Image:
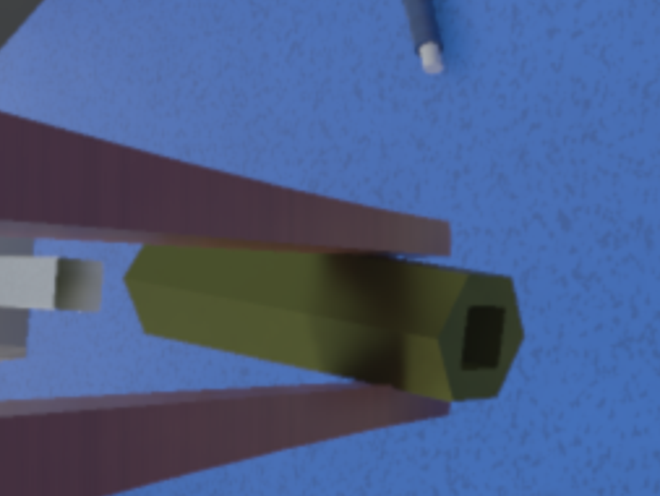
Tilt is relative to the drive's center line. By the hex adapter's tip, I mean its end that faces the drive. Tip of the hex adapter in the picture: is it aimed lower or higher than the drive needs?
higher
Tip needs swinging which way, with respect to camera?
Away from the camera.
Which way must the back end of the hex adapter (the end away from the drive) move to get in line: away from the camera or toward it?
Toward it
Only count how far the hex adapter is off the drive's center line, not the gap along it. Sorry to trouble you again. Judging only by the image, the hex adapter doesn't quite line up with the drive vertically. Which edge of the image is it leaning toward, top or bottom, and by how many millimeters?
Top, 1 mm
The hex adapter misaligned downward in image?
No
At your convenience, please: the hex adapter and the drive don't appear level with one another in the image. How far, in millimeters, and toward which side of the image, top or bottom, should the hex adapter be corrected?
Toward the bottom, 1 mm
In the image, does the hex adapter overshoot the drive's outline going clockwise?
No.
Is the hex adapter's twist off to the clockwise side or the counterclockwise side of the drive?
counterclockwise
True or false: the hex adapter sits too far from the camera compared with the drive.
True
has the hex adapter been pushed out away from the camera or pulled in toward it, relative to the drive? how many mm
pushed out away from the camera, 4 mm
